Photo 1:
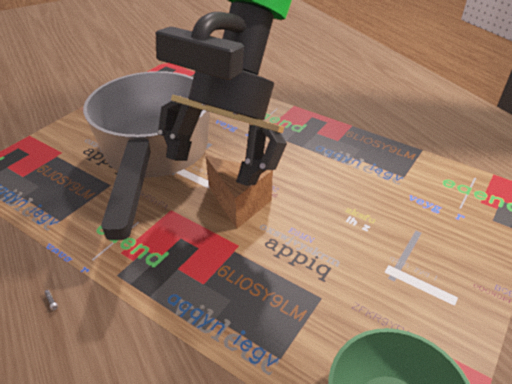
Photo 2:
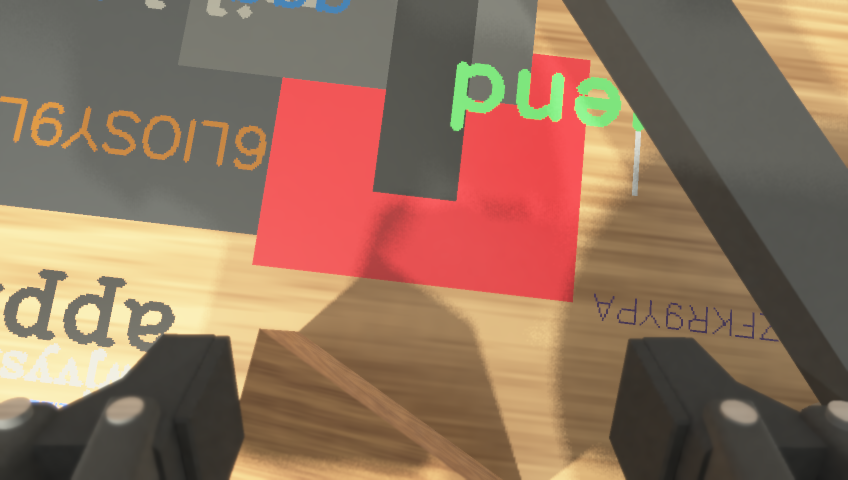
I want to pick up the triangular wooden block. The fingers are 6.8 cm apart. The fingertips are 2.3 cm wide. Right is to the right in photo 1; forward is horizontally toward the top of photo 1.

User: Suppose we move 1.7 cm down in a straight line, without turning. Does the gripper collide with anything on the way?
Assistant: Yes
